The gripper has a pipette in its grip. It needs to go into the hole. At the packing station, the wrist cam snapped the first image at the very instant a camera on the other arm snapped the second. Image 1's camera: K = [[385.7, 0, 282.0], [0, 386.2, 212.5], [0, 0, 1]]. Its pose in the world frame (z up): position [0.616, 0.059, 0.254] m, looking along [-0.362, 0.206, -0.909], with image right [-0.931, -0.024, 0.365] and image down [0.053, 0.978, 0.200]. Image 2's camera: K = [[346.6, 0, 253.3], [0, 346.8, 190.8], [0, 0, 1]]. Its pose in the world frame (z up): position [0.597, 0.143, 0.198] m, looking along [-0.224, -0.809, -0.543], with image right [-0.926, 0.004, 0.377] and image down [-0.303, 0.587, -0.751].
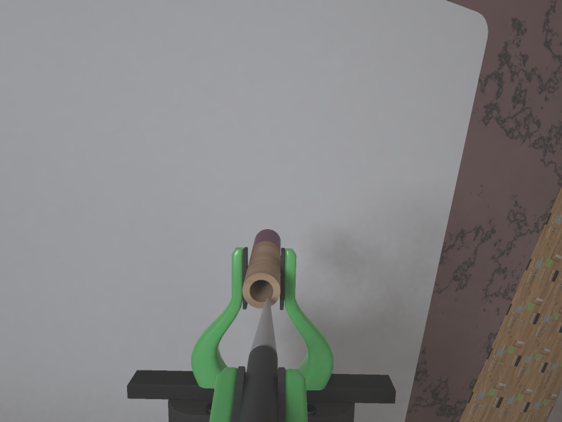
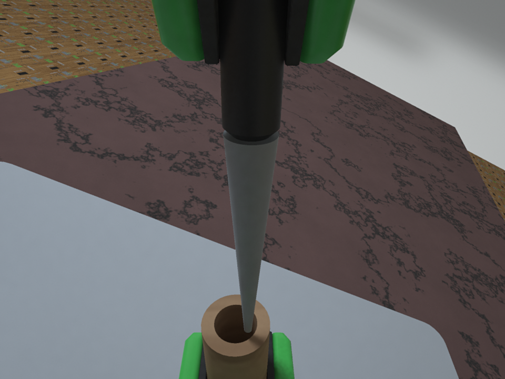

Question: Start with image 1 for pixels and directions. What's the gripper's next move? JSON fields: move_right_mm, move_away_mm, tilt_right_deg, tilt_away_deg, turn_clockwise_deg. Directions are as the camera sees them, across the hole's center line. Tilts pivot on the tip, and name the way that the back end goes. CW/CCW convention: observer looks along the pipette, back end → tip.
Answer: {"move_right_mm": -2.3, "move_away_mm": -2.0, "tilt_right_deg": 0, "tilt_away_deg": 4, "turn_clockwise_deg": 0}
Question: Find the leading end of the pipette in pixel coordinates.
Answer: (267, 299)
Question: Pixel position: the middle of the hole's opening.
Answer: (261, 291)
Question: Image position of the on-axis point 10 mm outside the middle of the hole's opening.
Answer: (259, 305)
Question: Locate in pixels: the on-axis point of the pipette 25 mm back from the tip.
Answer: (264, 337)
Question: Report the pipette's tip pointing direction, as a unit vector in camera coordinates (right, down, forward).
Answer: [-0.01, -0.14, 0.99]
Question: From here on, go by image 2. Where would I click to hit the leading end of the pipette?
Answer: (247, 329)
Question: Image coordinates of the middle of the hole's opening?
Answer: (235, 323)
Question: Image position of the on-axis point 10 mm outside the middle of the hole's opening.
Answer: (234, 285)
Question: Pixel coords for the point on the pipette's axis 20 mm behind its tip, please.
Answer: (249, 234)
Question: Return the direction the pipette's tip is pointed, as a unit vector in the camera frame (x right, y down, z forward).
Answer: [-0.02, 0.85, 0.53]
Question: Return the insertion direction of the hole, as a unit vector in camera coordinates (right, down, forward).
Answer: [-0.01, 0.81, 0.59]
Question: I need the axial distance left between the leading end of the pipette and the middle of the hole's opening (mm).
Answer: 1.6
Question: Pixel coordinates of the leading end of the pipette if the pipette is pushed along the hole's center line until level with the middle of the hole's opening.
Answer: (247, 334)
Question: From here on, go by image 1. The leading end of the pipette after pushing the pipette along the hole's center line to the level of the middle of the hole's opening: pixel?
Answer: (268, 297)
